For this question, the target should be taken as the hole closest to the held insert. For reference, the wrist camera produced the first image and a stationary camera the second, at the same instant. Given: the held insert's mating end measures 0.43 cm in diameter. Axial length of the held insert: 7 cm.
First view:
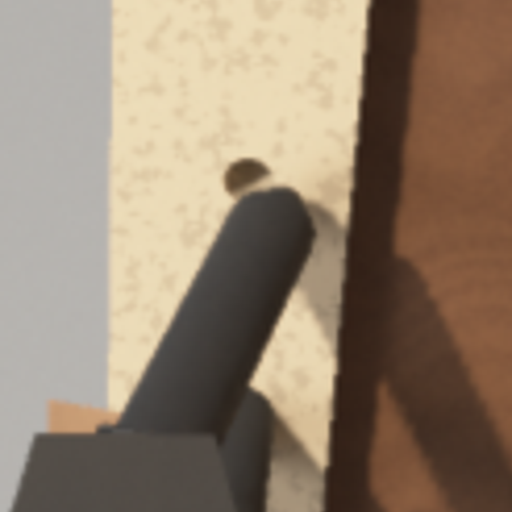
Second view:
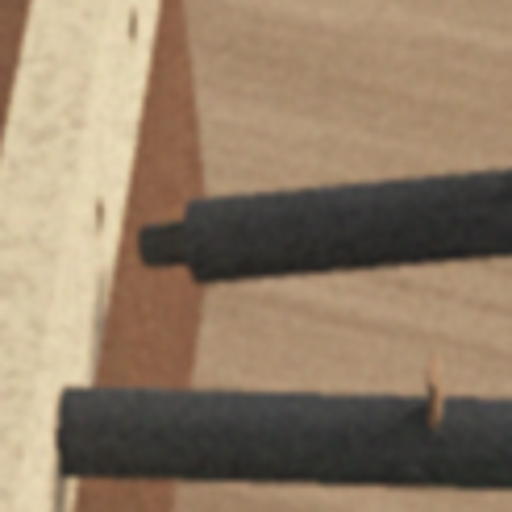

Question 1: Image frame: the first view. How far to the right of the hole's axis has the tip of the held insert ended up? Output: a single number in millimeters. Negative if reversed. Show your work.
Tip at x=284, y=203, hole at x=248, y=181
Gap along the axis ≈ 3.8 mm
Pushed straight in, it lands at x=286, y=183
Its miss has a component of 38.2 px to the right
Scale that way ≈ 10.91 px/mm
Offset = 38.2 / 10.91 = 3.5 mm
=> 3.5
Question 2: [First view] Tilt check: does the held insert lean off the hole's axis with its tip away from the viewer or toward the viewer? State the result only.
Toward
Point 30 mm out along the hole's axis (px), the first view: x=221, y=356
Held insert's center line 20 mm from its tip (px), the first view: x=227, y=318
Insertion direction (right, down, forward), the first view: [0.13, -0.62, 0.77]
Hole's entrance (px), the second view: x=99, y=220
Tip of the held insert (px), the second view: x=143, y=247
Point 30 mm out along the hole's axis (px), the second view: x=421, y=226
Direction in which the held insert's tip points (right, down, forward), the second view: [-0.95, 0.10, 0.29]
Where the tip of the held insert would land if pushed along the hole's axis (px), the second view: x=103, y=246
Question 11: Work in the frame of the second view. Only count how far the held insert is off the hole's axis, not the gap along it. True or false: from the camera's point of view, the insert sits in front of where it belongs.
False
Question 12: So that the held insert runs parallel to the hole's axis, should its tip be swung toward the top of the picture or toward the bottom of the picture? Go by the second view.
Up
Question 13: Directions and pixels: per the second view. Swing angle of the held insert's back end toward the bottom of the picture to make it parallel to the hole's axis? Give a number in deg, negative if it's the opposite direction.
6
